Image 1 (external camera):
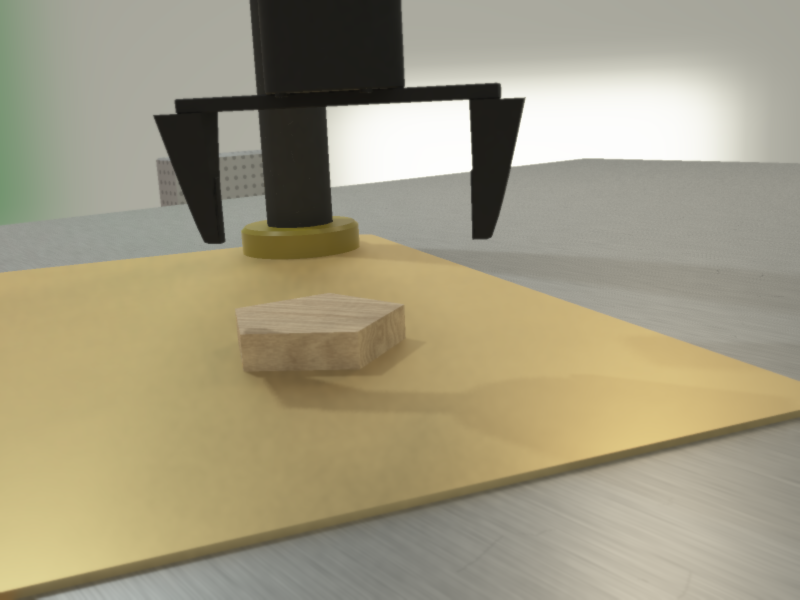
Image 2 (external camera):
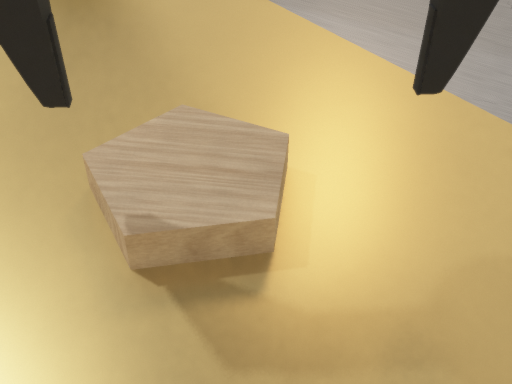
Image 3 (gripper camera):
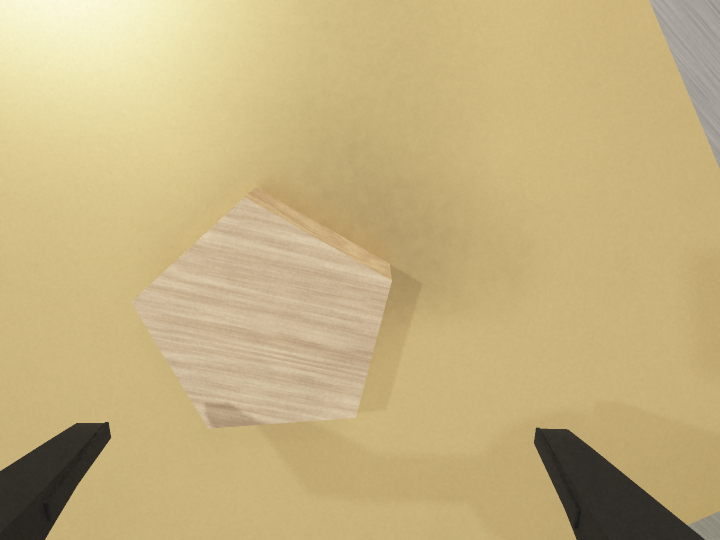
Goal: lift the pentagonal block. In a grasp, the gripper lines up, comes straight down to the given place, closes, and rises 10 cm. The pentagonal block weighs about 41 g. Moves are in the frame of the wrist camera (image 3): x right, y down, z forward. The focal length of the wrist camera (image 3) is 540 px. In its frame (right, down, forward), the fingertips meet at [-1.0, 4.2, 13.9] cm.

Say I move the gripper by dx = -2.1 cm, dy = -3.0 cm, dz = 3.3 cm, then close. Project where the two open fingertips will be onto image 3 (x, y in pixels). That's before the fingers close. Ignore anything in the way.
[92, 304] and [434, 308]

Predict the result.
It's held firmly, and lifts cleanly.

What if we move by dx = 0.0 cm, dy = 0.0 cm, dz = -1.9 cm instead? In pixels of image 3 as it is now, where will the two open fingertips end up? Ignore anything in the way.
[71, 454] and [561, 460]

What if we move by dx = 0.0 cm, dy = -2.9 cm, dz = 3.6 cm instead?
[161, 306] and [498, 310]

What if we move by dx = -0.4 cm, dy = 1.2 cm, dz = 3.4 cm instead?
[146, 435] and [486, 439]

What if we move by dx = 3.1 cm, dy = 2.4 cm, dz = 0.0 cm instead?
[229, 521] and [654, 527]
